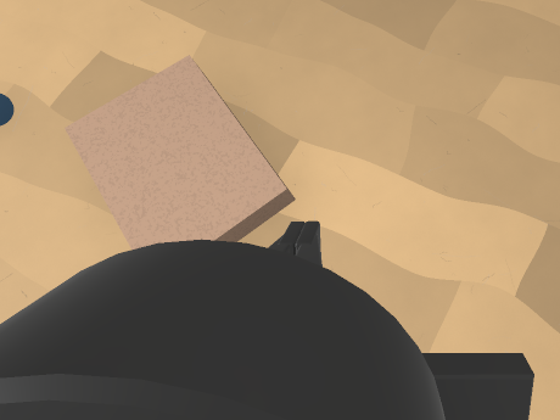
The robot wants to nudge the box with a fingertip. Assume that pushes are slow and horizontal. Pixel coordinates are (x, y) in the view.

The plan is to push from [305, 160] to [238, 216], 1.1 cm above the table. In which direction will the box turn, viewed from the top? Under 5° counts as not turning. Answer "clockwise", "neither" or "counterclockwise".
clockwise
